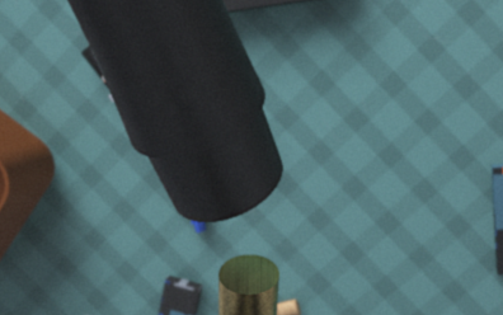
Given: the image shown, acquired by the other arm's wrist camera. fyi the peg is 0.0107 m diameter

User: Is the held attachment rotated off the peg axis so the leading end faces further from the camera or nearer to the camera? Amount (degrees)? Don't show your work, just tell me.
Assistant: Further, 8°

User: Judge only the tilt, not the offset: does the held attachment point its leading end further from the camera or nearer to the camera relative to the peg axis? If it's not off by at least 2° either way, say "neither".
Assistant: Further

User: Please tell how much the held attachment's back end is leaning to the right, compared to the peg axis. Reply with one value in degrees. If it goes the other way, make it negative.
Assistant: -19

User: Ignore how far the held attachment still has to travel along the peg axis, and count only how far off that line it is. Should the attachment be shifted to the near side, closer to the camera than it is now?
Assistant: Yes

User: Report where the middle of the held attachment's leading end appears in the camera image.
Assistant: [228, 181]

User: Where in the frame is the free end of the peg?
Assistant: [249, 273]

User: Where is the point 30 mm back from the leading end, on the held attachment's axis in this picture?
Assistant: [162, 32]

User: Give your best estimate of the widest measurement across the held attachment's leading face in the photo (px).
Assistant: 116 px

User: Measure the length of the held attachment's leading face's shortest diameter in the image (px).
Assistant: 67 px

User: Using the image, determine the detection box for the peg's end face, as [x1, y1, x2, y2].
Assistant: [218, 254, 279, 294]

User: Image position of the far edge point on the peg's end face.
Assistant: [249, 254]

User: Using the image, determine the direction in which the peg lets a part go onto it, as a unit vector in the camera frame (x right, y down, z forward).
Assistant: [-0.08, 0.89, 0.44]

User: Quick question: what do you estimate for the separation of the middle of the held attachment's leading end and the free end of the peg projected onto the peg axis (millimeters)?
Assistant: 13.8 mm

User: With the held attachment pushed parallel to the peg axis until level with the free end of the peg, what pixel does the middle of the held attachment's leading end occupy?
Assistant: [227, 244]
